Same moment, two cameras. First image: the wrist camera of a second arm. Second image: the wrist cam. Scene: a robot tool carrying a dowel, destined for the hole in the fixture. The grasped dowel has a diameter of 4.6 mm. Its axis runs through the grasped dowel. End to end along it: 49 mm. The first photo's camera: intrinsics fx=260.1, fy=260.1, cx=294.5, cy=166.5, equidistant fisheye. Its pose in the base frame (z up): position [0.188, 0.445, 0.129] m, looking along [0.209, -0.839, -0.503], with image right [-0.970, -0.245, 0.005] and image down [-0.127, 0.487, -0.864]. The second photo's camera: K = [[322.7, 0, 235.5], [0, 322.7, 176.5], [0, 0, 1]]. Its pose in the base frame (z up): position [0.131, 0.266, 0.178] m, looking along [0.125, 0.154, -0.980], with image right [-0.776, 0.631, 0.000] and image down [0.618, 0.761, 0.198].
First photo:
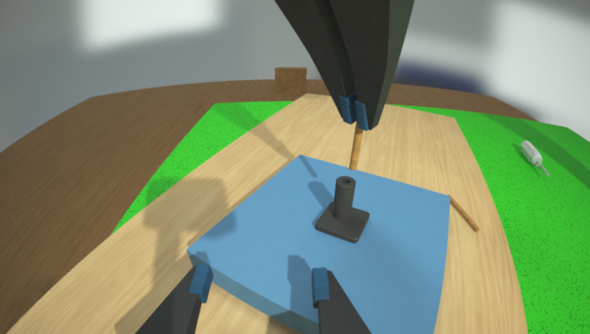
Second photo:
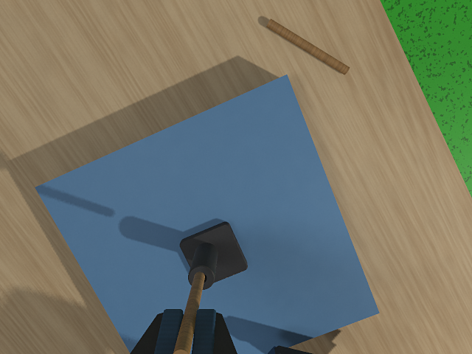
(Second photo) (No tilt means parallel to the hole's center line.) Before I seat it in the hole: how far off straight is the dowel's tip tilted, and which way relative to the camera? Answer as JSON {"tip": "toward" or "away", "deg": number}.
{"tip": "away", "deg": 3}
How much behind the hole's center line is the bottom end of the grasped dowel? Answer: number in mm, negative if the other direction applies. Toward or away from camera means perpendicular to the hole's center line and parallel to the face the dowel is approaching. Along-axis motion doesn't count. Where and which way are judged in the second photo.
-4.4
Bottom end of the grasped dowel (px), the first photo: (352, 168)
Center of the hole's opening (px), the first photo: (346, 181)
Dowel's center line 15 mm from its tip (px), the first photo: (356, 145)
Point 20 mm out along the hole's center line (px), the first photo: (349, 150)
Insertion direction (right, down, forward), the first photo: [0.00, 0.86, 0.50]
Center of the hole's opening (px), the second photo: (201, 278)
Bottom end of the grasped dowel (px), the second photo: (199, 276)
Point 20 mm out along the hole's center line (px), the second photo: (195, 304)
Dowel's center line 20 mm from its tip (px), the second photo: (193, 301)
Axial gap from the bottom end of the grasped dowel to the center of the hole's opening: 7.0 mm
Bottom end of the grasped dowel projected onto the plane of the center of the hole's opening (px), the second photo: (201, 269)
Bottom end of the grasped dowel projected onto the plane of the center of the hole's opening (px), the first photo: (351, 178)
